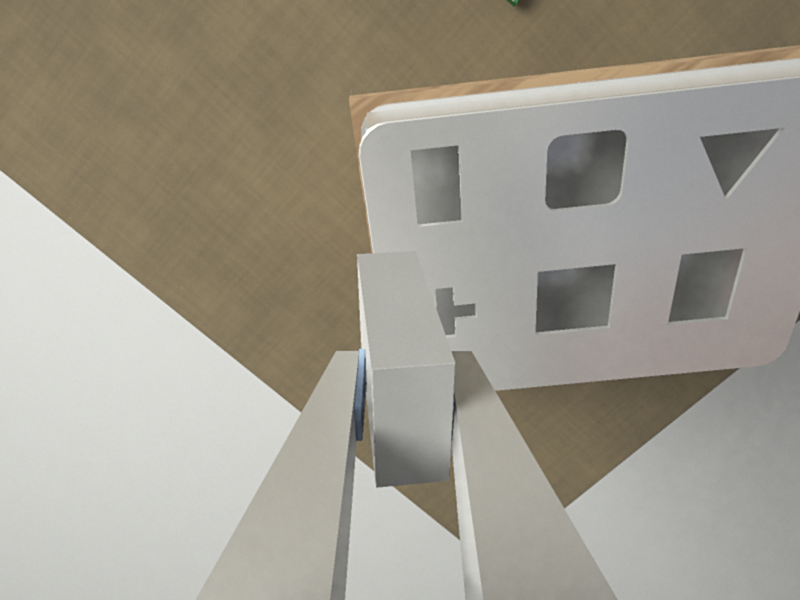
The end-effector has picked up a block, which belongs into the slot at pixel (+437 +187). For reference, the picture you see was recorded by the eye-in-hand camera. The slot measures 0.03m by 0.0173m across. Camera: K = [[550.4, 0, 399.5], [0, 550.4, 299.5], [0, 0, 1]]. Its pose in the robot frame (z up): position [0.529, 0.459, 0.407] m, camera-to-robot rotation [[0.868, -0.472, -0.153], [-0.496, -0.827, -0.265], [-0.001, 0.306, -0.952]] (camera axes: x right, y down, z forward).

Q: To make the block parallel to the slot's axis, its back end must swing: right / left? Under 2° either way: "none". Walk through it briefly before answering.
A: Leading end at [387, 302]
30 mm back along its center line: [403, 380]
If it were straight, that would be at [388, 389]
The difference has a component of 16.0 px right
At about 5.3 px/mm, that's 16.0 / 5.3 = 3.0 mm
Its back end leans asin(3.0 / 30) = 6° that way, so its leading end points left
So: Left
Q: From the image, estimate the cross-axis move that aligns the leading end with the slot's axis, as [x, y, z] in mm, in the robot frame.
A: [14.3, -13.4, -1.7]
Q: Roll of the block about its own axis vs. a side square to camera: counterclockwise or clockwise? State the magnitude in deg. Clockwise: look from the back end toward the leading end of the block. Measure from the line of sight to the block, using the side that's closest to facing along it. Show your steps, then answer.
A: Across its leading end, its midline runs from [359, 304] to [415, 301]
Square to the camera, that would run from [360, 308] to [414, 297]
So it's rolled about 9° clockwise
So: Clockwise, 9°
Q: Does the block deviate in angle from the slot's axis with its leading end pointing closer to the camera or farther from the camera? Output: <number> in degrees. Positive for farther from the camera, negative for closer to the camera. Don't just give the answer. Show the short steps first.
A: If it were straight, the block would be seen about 33° from end-on
It's seen about 30° from end-on
Its back end leans 33 - 30 = 3° closer to the camera, so its leading end points farther from the camera
So: 3
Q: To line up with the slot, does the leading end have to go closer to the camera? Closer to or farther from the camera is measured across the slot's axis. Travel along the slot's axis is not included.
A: No
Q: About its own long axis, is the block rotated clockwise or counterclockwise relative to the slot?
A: Clockwise
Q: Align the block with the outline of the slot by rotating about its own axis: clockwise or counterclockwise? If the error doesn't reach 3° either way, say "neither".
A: Counterclockwise
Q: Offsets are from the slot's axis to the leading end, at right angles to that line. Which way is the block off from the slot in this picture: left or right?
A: left
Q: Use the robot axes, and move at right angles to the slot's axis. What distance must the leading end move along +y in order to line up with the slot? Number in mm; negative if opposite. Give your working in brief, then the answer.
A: Move right ≈ 18.3 mm, along [0.93, -0.38, 0.01]
Move farther from the camera ≈ 7.3 mm, along [-0.36, -0.89, -0.26]
y: 18.3 × -0.38 + 7.3 × -0.89 = -13.5 mm
So: -13.5
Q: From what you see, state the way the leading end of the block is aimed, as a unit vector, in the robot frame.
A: [-0.01, 0.23, -0.97]
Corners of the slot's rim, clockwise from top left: [410, 150], [458, 145], [462, 222], [417, 226]
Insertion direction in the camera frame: [-0.03, -0.54, 0.84]
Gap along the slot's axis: 85.4 mm
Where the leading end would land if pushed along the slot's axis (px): [385, 175]
